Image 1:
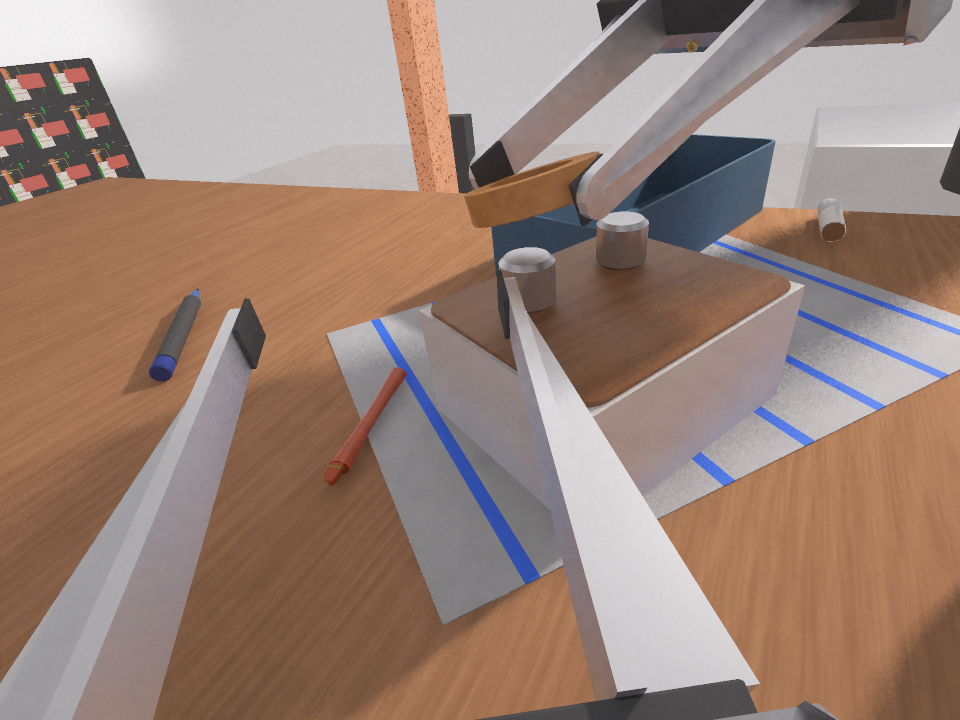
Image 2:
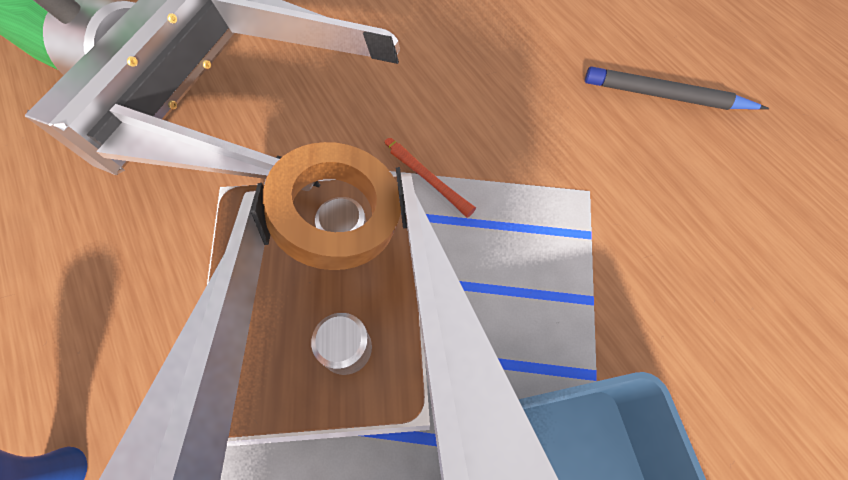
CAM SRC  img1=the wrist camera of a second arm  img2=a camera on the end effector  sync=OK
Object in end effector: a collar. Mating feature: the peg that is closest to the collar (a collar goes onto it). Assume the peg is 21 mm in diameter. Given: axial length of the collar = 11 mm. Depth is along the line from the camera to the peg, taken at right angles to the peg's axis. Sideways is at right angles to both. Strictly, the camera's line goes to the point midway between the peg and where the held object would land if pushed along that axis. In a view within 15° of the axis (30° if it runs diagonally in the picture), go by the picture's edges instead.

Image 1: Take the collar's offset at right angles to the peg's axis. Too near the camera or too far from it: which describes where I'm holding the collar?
Too far from it.

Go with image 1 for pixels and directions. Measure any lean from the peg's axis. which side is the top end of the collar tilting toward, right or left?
left

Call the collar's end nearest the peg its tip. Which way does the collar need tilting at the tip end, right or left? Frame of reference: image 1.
Left

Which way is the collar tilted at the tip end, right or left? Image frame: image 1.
Right

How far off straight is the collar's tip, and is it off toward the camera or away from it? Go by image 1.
10°, toward the camera

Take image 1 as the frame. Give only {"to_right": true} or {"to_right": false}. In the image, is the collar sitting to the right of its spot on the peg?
{"to_right": true}

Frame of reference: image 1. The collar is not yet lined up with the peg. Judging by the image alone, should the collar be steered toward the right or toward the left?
Toward the left
